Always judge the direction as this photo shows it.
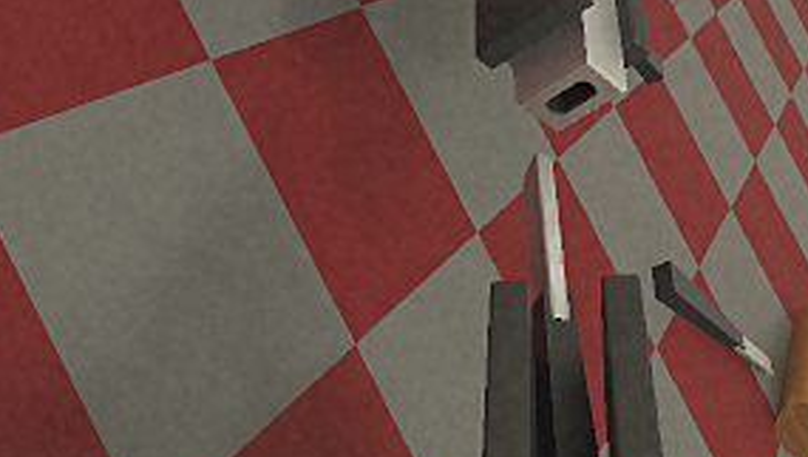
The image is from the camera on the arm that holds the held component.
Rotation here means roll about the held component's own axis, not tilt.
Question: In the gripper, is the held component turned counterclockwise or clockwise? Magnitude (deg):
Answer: clockwise, 20°
